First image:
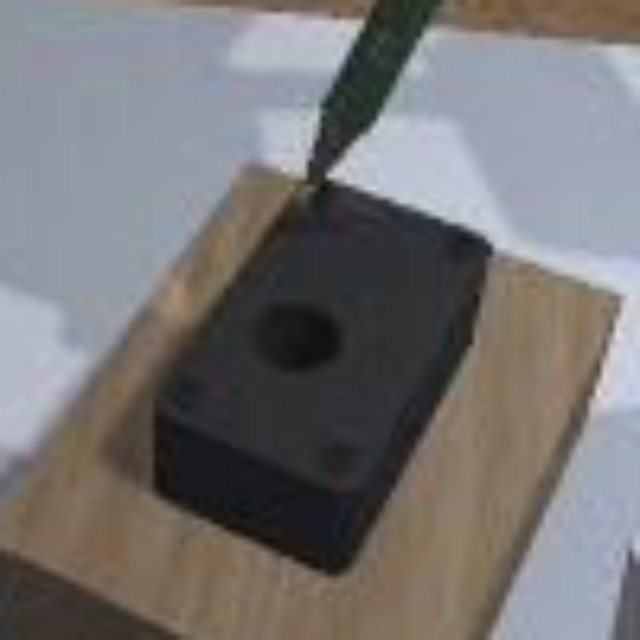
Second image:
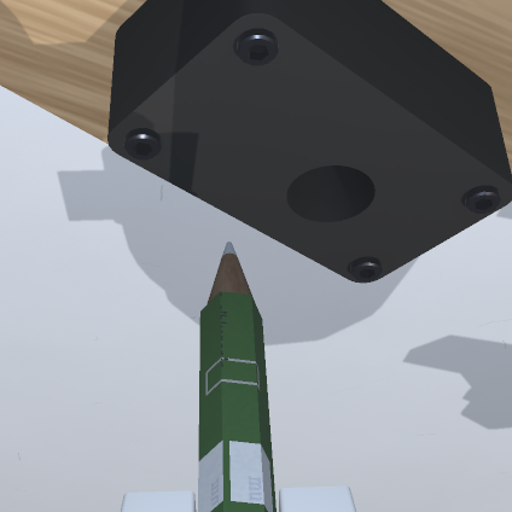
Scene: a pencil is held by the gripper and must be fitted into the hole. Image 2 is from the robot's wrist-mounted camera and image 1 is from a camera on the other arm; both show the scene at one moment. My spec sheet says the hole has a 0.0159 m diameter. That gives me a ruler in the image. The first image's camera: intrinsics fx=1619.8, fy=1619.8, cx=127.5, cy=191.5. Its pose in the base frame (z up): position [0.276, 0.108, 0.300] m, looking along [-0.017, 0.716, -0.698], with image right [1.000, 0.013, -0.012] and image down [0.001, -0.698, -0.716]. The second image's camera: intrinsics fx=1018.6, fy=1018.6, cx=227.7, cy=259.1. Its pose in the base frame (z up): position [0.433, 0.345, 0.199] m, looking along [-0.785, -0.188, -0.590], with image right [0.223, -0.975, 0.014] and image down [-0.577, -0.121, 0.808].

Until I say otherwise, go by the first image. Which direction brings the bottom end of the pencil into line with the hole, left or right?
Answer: Right
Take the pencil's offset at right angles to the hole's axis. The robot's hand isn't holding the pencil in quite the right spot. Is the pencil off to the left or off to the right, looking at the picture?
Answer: It's off to the left.
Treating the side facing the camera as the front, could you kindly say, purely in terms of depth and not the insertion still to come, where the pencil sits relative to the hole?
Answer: Behind it
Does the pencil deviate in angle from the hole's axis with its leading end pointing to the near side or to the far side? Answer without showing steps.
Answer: Near side
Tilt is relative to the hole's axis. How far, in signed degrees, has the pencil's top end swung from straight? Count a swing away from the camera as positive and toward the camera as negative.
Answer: +7°
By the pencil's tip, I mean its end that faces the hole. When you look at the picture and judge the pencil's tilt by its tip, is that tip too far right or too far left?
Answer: The tip is too far left.
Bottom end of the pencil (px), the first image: (299, 201)
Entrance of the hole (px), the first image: (296, 336)
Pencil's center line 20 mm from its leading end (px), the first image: (345, 117)
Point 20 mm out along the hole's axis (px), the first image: (304, 258)
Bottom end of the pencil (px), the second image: (229, 244)
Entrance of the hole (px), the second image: (330, 194)
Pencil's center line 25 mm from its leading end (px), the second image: (232, 336)
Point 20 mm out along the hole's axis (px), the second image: (339, 286)
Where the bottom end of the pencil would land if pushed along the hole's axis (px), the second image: (227, 177)
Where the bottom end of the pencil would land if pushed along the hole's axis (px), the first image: (294, 257)
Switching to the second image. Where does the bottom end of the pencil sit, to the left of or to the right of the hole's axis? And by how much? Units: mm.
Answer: Left, 18 mm
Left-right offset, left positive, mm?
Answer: 18 mm
